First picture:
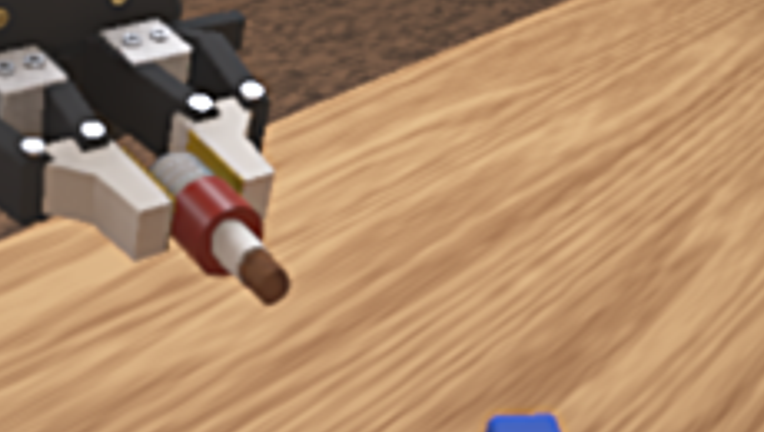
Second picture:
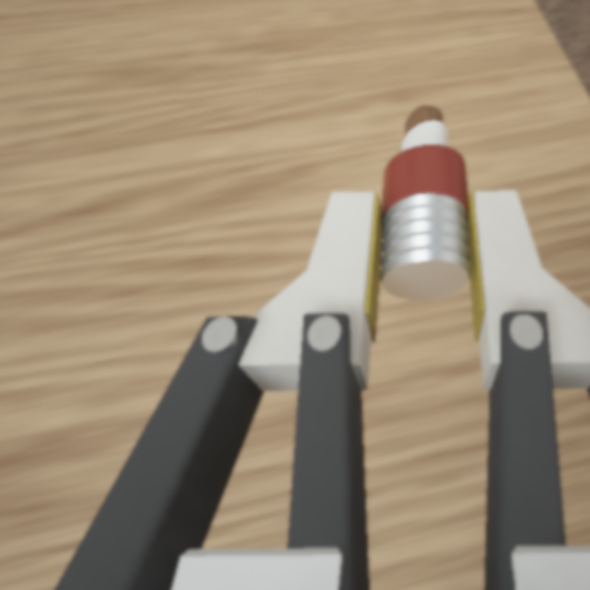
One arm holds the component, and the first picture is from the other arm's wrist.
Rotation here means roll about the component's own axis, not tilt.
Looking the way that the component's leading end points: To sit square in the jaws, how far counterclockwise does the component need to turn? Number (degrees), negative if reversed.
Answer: 30

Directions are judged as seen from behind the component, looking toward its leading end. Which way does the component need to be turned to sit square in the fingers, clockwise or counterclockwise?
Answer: Counterclockwise

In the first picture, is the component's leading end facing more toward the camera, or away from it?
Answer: Toward

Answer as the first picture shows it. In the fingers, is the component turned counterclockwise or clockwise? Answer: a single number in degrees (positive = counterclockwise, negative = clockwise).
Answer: 30
